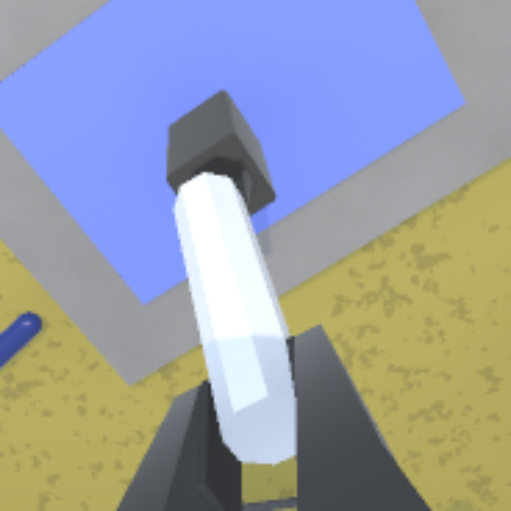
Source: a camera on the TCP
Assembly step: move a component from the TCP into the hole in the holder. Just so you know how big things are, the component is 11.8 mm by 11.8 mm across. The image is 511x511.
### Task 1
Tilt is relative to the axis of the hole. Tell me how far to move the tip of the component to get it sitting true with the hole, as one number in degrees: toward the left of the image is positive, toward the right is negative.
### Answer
-5°
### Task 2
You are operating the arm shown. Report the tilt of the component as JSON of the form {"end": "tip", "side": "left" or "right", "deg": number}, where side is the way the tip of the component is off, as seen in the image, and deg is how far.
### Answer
{"end": "tip", "side": "left", "deg": 5}
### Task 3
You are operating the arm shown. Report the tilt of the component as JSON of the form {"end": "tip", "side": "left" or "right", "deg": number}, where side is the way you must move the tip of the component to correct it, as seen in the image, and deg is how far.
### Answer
{"end": "tip", "side": "right", "deg": 5}
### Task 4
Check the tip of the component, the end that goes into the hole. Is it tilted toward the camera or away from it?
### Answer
Toward the camera
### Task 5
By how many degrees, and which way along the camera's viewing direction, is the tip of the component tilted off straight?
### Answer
10° toward the camera
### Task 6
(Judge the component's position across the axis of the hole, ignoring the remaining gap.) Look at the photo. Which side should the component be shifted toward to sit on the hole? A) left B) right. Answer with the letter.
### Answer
B
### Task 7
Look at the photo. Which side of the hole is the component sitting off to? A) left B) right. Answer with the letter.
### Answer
A
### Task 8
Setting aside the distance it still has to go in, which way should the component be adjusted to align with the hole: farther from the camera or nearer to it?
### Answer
Farther
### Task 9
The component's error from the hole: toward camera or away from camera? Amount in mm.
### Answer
Toward camera, 5 mm.
